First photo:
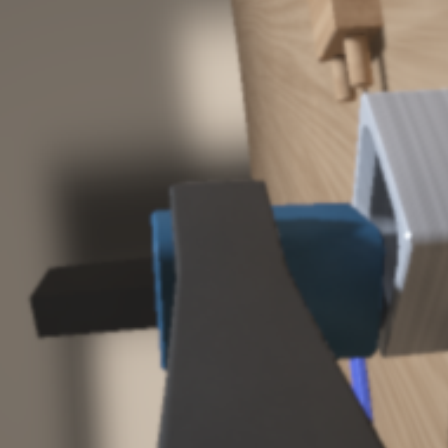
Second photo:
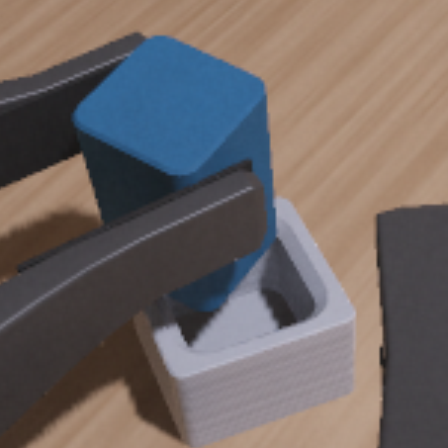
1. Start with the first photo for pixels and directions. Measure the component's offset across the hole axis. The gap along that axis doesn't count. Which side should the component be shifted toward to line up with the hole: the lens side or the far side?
the lens side

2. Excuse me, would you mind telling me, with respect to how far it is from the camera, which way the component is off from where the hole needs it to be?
Too far from the camera

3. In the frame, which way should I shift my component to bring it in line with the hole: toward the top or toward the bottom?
top

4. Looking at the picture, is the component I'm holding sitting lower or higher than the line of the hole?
lower

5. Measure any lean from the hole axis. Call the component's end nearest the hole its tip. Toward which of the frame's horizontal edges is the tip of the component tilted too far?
Toward the bottom edge

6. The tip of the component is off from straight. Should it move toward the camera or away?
toward
